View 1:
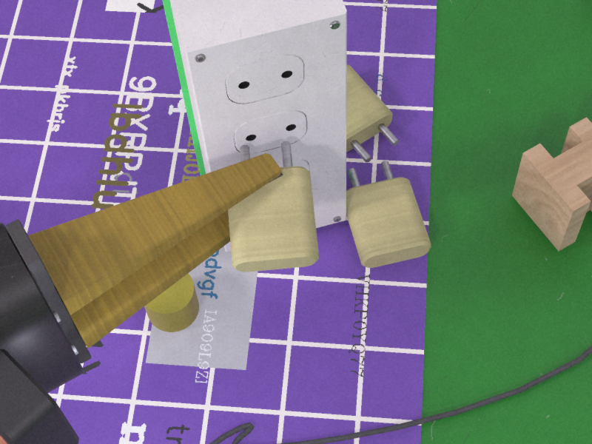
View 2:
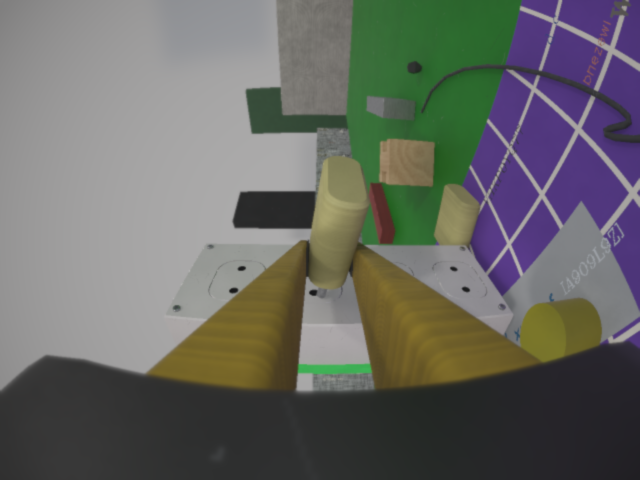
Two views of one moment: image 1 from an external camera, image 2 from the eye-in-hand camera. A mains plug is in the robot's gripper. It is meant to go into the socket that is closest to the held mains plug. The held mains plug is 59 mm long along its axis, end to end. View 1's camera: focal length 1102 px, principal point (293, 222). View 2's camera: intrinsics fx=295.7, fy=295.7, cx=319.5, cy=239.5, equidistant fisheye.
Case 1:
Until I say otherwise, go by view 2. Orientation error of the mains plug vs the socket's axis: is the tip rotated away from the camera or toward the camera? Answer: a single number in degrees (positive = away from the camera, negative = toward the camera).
11

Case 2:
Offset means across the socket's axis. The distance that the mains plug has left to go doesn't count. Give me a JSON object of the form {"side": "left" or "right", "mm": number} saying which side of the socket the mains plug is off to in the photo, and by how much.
{"side": "right", "mm": 3}

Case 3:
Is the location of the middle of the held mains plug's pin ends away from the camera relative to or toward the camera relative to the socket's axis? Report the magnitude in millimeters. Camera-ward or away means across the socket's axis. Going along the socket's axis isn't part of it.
Toward, 4 mm

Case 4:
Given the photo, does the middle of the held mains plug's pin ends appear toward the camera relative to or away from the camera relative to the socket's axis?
Toward

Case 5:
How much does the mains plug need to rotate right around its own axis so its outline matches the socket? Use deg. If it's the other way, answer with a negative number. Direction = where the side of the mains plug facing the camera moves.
0

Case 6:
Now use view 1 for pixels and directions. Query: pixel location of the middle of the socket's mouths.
(271, 132)

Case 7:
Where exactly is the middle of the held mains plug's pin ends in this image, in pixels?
(265, 144)

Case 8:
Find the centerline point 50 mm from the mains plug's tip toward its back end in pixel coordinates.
(274, 246)

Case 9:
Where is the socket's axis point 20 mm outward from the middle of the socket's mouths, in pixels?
(282, 167)

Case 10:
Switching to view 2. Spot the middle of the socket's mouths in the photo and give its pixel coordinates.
(314, 280)

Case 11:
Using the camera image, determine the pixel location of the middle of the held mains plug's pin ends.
(321, 280)

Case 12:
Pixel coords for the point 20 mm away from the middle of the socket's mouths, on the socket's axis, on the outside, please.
(314, 247)

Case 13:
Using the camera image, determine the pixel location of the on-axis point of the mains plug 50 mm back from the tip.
(341, 195)

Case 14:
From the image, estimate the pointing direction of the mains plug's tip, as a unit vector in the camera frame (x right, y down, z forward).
[-0.15, 0.75, 0.65]

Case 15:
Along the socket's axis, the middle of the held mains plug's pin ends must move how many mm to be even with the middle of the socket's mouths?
3 mm

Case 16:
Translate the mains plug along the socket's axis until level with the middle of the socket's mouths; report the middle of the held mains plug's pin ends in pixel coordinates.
(321, 285)

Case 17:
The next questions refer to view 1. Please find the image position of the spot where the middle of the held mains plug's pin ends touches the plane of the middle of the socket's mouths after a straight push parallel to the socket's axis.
(263, 139)
